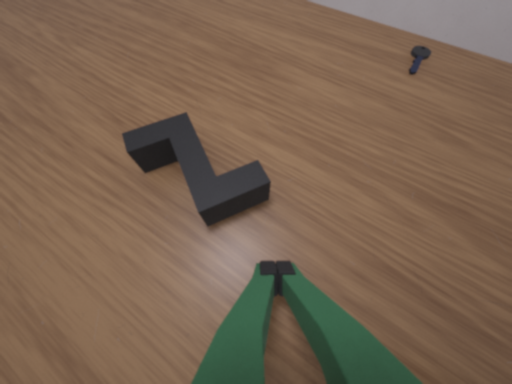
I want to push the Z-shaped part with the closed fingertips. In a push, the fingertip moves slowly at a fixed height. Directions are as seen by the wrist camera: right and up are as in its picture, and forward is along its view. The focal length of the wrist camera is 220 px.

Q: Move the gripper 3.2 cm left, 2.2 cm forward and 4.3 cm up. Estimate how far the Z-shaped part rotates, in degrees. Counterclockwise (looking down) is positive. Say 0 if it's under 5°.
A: 0

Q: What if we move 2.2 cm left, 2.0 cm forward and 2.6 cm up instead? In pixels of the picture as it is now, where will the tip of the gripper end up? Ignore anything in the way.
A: (238, 219)
